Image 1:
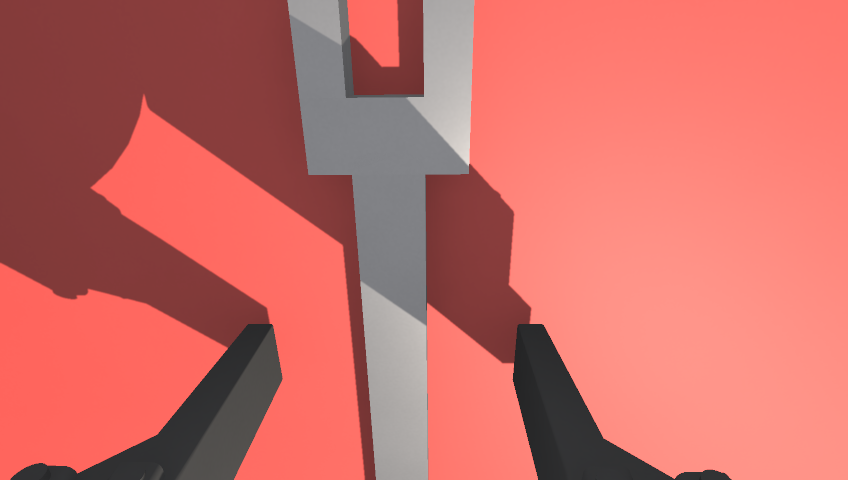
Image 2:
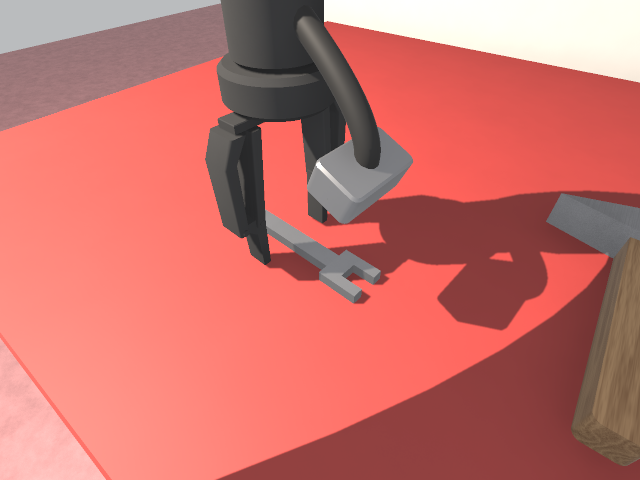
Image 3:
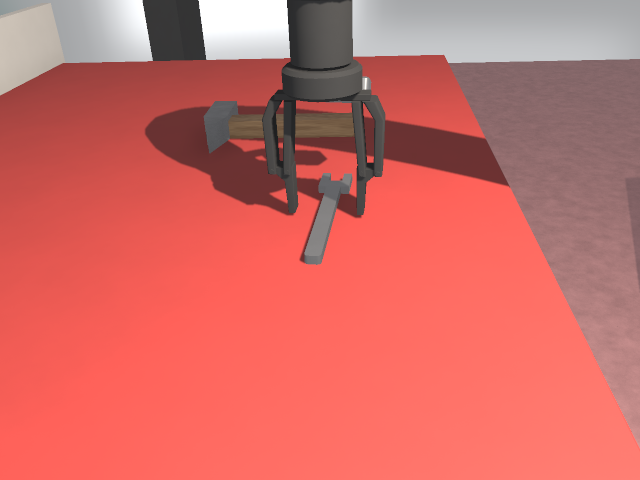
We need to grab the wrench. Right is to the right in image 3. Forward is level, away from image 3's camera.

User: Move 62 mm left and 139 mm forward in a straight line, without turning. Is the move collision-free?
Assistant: No.
